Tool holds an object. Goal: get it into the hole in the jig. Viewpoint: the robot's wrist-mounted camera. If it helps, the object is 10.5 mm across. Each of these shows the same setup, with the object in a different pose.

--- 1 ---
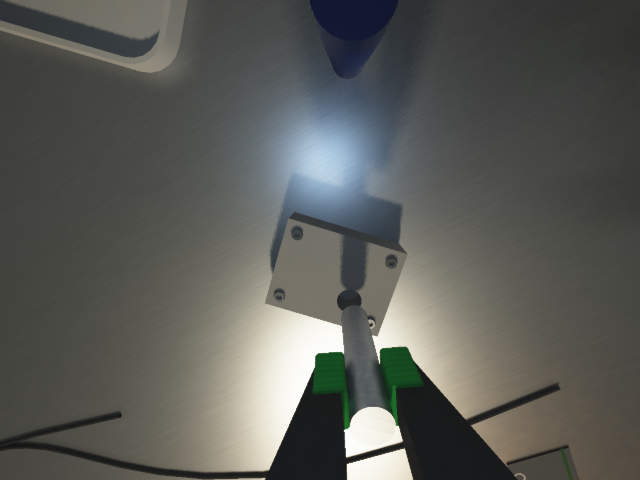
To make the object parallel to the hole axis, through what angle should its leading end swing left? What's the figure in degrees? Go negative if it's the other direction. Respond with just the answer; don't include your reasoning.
-2
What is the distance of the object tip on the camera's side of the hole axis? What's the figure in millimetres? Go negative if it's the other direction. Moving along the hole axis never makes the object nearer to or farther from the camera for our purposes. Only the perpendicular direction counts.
-1.7
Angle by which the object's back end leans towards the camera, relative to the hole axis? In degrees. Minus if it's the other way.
0
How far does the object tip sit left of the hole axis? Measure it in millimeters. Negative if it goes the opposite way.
-1.3
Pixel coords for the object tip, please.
(353, 317)
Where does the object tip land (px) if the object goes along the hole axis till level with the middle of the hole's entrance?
(352, 304)
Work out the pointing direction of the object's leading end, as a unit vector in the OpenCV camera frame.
[0.02, -0.19, 0.98]
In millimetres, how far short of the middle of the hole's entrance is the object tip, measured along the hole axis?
13.0 mm

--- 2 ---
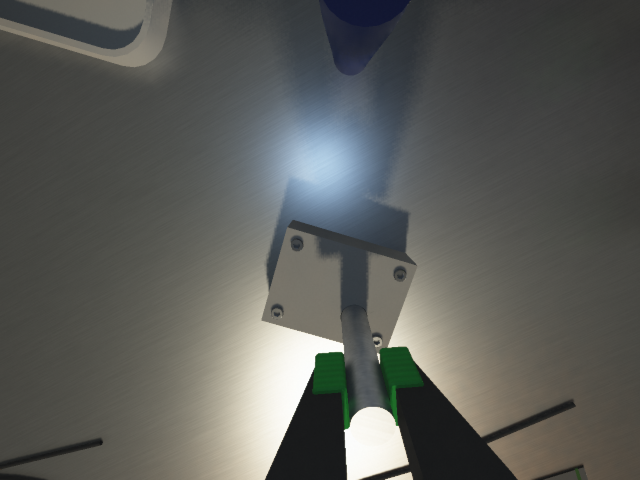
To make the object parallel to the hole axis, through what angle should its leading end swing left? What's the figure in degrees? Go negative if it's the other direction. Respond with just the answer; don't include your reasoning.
0
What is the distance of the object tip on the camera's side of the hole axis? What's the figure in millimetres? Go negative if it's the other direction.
0.0
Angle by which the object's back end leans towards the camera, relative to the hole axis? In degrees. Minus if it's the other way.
0
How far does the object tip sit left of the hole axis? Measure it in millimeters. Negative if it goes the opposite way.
0.0
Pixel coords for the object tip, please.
(353, 317)
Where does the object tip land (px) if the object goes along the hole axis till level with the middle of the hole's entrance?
(353, 317)
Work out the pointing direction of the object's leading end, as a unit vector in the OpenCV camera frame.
[0.02, -0.19, 0.98]
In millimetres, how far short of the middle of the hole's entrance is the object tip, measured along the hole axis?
0.2 mm

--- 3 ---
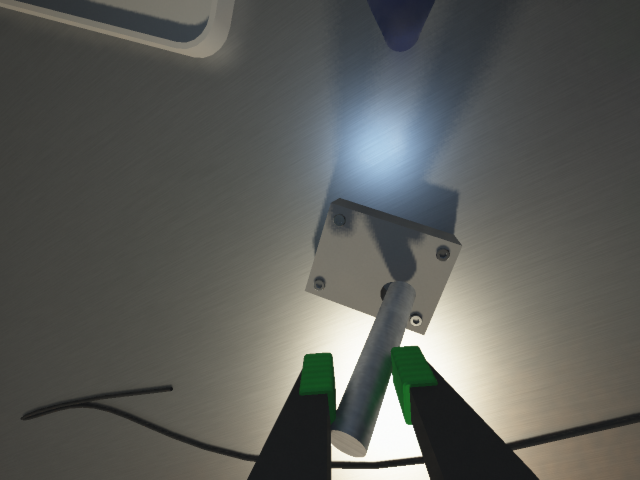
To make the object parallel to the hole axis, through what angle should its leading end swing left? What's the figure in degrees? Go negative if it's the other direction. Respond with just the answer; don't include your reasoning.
13
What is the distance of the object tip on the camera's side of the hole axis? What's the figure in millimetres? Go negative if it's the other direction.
4.5
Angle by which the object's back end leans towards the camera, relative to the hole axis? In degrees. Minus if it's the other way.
-20
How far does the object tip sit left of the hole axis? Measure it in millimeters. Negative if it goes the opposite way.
-3.1
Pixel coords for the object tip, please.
(402, 292)
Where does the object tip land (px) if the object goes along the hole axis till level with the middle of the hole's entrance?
(401, 284)
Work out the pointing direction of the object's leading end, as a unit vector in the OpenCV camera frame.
[0.41, -0.52, 0.75]
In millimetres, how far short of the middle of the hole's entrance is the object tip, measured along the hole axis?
8.3 mm

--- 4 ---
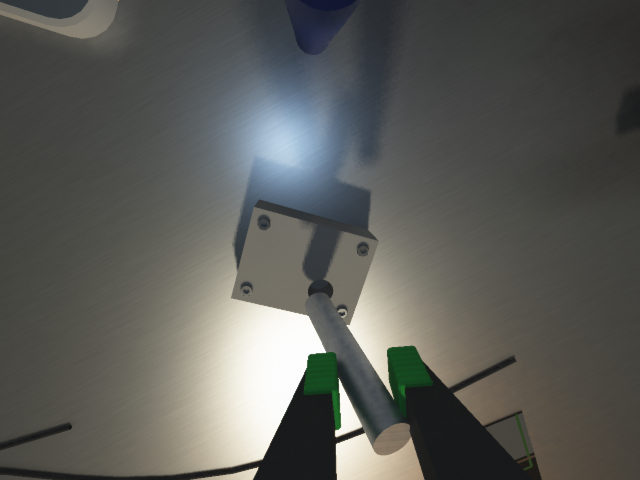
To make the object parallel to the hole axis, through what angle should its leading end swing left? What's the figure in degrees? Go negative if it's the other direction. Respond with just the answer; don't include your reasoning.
-12
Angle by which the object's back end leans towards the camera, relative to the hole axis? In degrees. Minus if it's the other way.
-11
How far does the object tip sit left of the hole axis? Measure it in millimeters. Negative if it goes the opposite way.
2.2
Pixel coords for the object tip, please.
(317, 304)
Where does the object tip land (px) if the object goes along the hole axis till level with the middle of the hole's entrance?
(315, 291)
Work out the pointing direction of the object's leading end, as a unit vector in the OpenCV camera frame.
[-0.32, -0.38, 0.87]
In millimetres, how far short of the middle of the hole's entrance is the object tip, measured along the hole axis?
11.9 mm

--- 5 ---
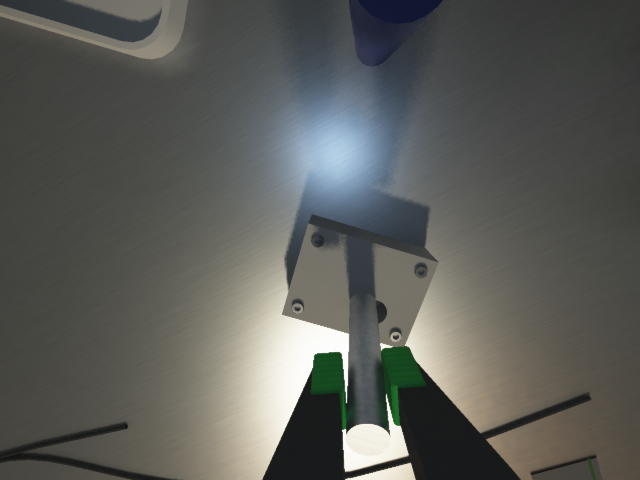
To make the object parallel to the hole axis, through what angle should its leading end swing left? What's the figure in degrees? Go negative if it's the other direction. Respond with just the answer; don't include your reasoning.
4
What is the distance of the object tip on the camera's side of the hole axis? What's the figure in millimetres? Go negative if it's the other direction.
5.6
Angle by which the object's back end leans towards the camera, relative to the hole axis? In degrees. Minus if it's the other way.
-6
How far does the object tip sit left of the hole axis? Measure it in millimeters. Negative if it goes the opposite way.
3.6
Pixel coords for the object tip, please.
(362, 303)
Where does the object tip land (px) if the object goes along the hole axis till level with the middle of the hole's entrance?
(362, 301)
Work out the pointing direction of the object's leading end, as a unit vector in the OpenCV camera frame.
[0.09, -0.36, 0.93]
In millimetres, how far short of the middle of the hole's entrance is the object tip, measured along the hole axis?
2.1 mm

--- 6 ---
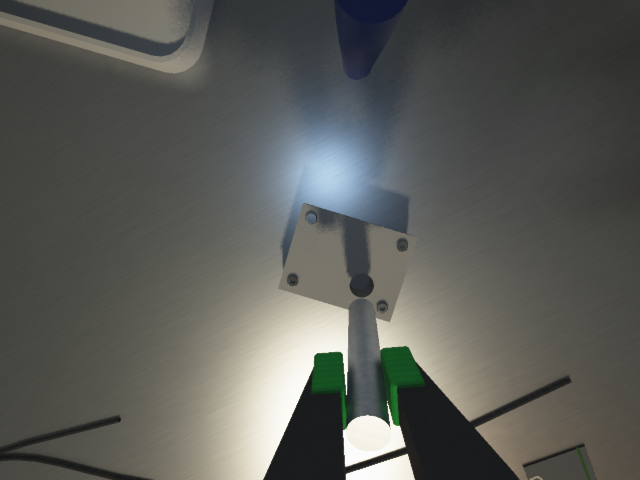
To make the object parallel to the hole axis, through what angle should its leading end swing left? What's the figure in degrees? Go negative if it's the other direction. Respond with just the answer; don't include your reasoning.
7
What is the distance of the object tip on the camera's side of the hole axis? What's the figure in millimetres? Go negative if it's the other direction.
-5.3
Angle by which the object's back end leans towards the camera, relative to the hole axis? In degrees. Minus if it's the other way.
-9
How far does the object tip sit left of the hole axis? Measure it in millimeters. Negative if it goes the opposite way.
3.5
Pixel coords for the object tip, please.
(361, 310)
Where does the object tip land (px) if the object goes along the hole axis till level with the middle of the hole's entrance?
(358, 298)
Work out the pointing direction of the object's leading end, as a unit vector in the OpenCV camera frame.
[0.09, -0.28, 0.96]
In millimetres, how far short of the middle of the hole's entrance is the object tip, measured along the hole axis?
Unclear when looking along the axis: probably 3 to 19 mm. A side view would help.

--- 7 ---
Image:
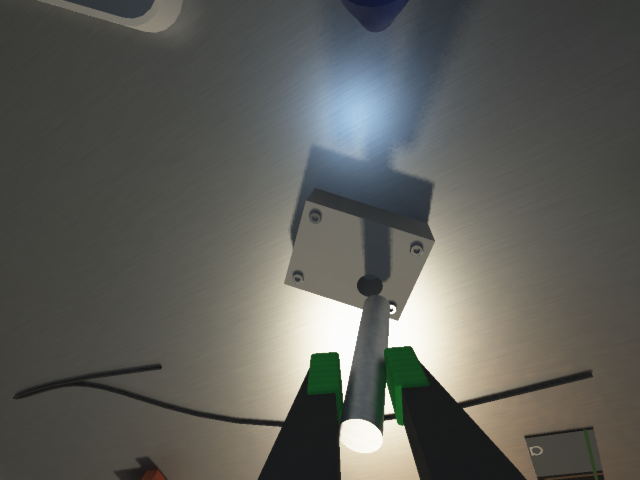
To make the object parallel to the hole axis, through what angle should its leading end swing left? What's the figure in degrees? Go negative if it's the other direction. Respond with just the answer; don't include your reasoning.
4
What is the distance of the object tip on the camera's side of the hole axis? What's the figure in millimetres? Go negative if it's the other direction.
-3.0
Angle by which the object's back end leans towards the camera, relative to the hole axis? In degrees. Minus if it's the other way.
3
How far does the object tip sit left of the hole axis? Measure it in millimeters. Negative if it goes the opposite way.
-3.1
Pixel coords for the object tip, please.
(376, 306)
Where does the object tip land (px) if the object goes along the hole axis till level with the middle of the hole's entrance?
(376, 292)
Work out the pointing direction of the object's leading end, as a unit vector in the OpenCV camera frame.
[0.22, -0.33, 0.92]
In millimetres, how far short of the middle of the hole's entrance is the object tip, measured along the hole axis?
10.8 mm

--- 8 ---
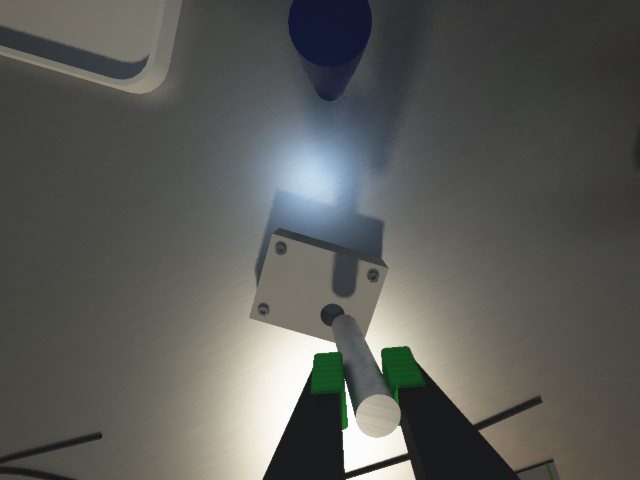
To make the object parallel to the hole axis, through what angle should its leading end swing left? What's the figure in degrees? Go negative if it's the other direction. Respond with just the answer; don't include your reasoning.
-5
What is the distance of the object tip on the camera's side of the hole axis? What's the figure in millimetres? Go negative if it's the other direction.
0.3
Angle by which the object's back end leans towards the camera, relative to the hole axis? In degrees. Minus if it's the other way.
4
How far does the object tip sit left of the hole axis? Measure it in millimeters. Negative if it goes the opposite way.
-4.7
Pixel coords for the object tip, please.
(344, 327)
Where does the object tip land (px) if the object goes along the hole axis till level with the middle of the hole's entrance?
(343, 313)
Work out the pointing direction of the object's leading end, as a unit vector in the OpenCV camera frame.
[-0.07, -0.08, 0.99]
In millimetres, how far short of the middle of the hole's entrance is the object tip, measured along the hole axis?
14.1 mm
